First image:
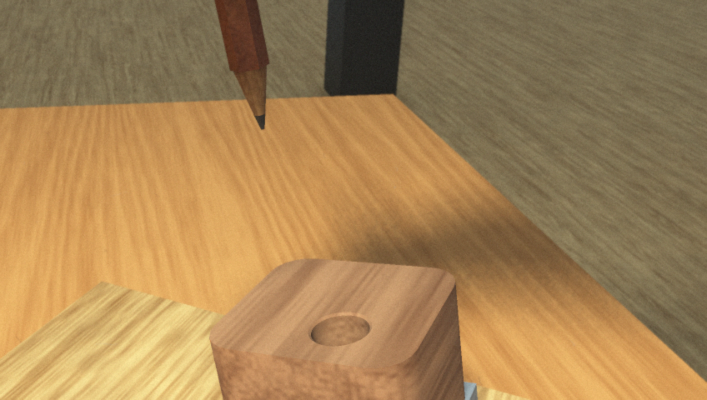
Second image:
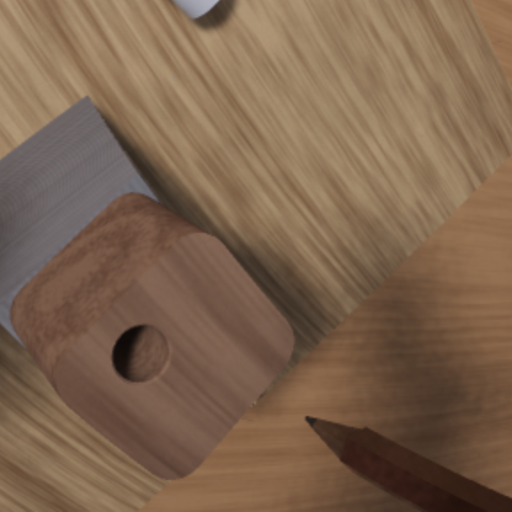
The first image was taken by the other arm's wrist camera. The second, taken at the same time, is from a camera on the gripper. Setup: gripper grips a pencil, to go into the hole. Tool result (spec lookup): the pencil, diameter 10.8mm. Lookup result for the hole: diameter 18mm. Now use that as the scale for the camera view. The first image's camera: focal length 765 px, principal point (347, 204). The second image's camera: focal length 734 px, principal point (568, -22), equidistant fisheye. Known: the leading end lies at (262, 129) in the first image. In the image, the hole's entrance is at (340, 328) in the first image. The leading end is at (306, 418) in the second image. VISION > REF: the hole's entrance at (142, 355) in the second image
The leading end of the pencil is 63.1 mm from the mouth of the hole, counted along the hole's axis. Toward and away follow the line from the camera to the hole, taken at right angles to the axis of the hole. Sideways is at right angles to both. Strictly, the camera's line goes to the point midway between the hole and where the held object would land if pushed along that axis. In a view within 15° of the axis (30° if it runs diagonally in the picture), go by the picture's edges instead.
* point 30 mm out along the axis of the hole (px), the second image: (194, 403)
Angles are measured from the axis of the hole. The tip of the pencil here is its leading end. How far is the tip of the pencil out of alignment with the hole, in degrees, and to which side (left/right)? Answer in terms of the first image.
2 degrees, right
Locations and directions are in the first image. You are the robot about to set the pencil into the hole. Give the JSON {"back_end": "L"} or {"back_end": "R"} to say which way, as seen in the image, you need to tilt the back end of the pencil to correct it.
{"back_end": "R"}
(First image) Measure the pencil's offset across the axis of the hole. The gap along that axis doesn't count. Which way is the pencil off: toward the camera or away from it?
Away from the camera, 6.1 mm.
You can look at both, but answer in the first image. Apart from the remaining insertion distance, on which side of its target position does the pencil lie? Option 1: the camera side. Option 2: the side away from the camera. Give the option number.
2
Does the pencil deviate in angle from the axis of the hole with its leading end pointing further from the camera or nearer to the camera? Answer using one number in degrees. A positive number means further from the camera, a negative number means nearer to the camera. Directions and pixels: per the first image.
1
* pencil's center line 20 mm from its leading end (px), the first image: (247, 58)
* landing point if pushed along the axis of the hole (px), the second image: (172, 318)
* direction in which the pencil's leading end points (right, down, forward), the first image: [0.16, 0.91, 0.38]
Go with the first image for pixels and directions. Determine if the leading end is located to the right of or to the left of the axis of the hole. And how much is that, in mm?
12.9 mm left
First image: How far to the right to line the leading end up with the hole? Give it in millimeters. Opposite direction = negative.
12.9
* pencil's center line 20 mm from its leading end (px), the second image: (367, 454)
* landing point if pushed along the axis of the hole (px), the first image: (296, 325)
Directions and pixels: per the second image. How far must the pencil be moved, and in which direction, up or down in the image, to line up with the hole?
14.3 mm down
